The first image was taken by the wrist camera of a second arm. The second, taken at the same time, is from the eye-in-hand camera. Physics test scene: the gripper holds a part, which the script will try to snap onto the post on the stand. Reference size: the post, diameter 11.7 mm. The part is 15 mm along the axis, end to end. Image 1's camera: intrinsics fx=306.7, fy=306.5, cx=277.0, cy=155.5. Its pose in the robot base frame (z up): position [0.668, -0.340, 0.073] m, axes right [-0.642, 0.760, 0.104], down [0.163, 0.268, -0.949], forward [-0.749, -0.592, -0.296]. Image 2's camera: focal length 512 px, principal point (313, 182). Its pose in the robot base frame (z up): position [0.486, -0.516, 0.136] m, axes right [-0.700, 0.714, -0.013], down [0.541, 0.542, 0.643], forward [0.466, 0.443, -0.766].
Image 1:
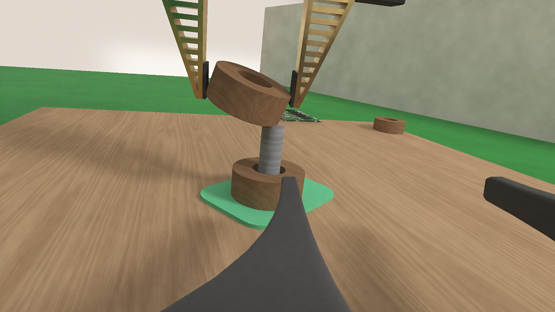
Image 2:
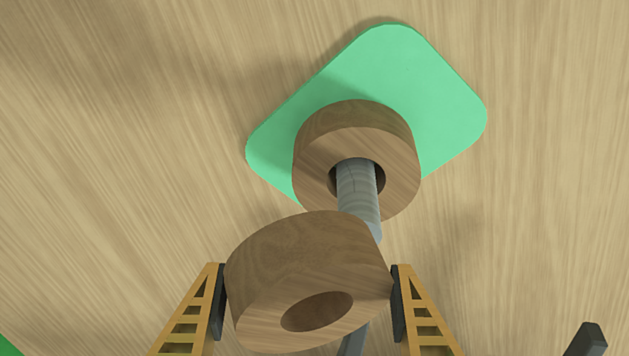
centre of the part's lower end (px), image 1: (243, 106)
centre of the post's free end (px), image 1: (273, 126)
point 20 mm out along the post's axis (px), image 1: (277, 86)
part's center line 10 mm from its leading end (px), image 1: (251, 88)
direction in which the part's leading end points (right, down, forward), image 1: [-0.42, 0.82, 0.39]
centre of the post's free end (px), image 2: (360, 236)
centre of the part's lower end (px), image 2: (299, 259)
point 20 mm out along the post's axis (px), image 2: (365, 297)
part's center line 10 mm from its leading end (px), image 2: (310, 293)
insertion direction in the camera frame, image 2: [0.01, -0.64, 0.77]
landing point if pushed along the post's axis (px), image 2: (300, 235)
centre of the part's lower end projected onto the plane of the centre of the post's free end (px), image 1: (242, 123)

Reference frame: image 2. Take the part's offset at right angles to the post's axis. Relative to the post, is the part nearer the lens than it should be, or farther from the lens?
Nearer

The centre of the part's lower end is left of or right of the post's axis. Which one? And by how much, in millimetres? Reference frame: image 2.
16.0 mm left

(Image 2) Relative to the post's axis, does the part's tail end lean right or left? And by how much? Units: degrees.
17.7° right

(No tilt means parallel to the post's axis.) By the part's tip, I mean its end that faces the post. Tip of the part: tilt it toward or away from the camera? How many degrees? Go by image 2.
Away, 9.7°

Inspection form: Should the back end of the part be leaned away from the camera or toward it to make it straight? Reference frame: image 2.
The back end should be leaned 9.7° toward the camera.
